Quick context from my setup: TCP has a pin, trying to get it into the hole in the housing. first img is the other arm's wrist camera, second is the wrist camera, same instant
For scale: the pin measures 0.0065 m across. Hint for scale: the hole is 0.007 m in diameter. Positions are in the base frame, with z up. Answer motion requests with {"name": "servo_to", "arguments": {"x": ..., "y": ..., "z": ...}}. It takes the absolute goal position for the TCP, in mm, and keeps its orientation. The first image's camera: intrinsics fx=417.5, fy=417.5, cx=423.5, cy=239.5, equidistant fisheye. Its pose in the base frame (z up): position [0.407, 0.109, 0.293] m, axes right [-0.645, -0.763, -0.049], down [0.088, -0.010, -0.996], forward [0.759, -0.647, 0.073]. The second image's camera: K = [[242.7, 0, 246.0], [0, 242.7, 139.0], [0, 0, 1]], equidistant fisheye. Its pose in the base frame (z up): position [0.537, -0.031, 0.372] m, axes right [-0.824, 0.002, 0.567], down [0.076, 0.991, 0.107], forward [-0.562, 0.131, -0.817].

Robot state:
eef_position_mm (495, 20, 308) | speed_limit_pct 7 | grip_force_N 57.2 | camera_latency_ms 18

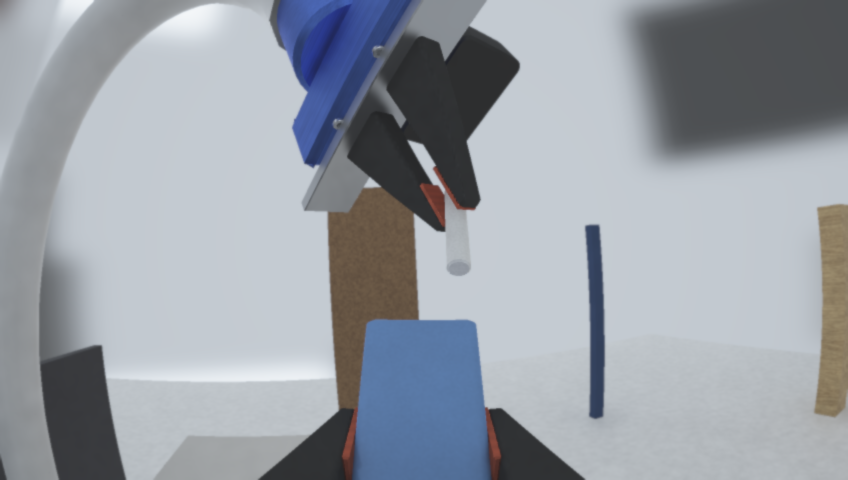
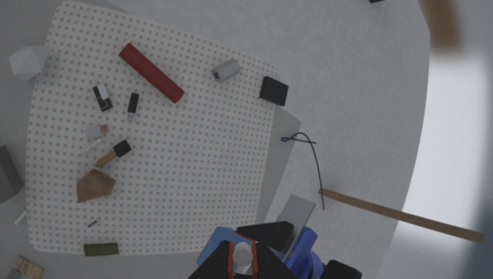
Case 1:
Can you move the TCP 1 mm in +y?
{"name": "servo_to", "arguments": {"x": 495, "y": 21, "z": 308}}
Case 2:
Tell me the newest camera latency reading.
18 ms
